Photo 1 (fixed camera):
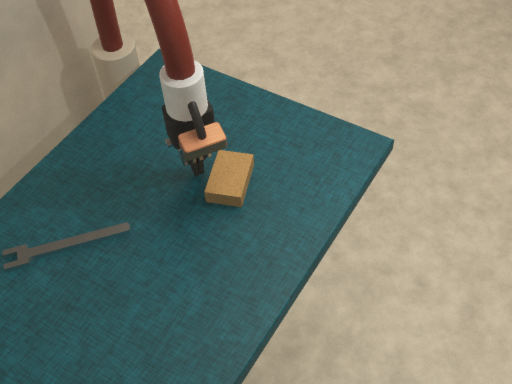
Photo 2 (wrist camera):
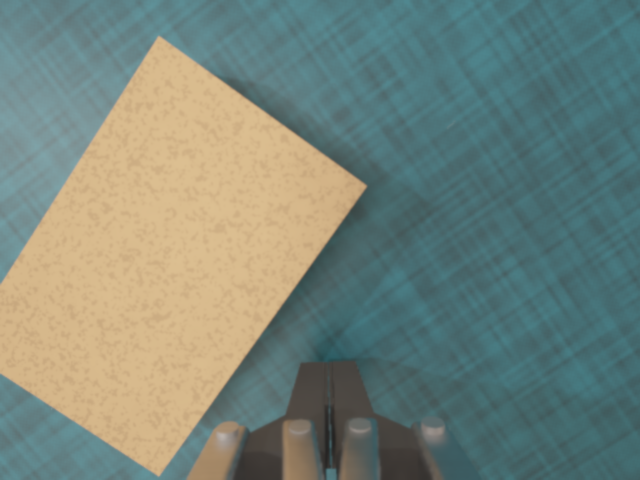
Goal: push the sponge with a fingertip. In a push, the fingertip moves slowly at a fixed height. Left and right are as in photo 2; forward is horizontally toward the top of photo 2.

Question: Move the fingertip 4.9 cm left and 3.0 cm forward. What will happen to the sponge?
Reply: It slides, and turns clockwise by about 25° (seen from above).

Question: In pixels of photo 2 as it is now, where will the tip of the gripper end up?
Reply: [168, 293]

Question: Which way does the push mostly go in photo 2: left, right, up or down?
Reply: left

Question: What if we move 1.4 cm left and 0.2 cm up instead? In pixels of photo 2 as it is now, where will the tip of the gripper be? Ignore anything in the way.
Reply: [283, 391]

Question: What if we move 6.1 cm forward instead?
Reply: [329, 190]

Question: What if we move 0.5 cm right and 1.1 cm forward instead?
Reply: [346, 355]

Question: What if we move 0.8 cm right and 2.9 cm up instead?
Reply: [363, 445]
